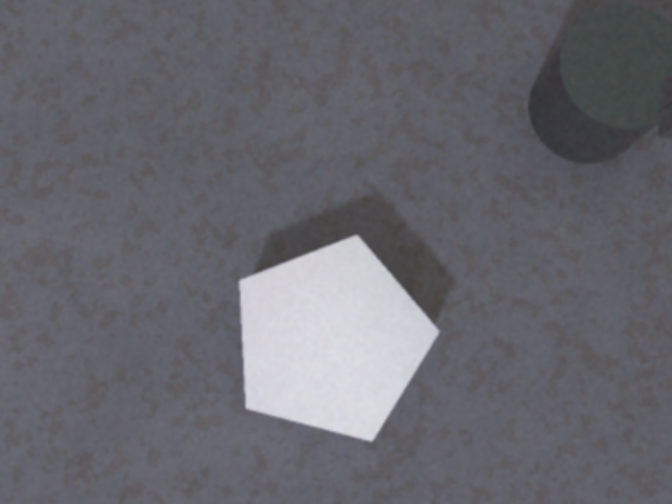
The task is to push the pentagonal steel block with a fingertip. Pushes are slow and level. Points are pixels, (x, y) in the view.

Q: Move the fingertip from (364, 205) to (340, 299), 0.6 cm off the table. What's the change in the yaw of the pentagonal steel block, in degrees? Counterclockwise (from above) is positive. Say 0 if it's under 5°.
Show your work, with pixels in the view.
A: In the view, it goes mostly down.
The center of mass is at (329, 341).
The push's line passes through the center of mass.
Pushing down, through the center of mass, slides it with almost no turn.
Answer: 0
